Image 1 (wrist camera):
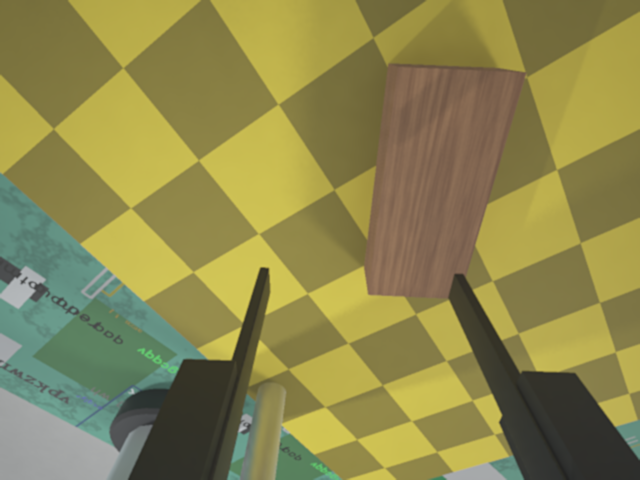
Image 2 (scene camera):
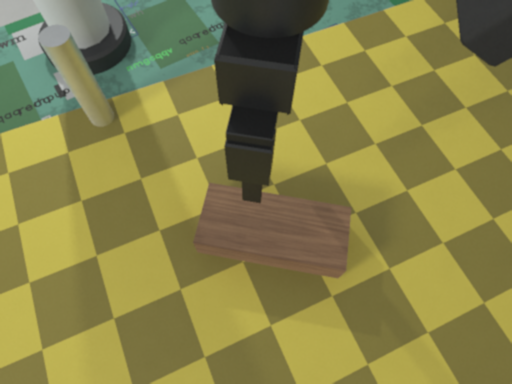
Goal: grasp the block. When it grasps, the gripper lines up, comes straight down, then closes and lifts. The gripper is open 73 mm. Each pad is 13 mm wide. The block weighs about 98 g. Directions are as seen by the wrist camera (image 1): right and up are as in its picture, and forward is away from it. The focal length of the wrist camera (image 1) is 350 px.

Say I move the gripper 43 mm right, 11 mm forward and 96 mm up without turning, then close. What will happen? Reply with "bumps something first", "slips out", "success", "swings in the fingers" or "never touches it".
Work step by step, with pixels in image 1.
Open fingertips: [371, 56] and [539, 60]
Their height above the table: 12 mm
Way in: clear.
The fingers overlap it by 16 mm from their tips.
Width at the pads: 51 mm
Once gripped, the pads press on it head-on.
Weight: about 98 g
Center of mass: [427, 192], 58 mm horizontally from the middle of where it's gripped
The pads can hold that.
Answer: success
